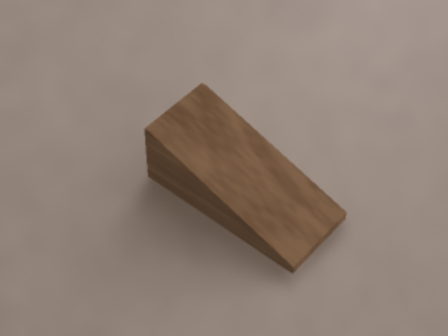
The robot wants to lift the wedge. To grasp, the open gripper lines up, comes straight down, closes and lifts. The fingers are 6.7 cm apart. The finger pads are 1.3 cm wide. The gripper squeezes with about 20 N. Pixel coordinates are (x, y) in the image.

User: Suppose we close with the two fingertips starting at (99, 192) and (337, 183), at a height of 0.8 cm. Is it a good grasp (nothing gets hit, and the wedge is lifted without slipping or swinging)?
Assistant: No.
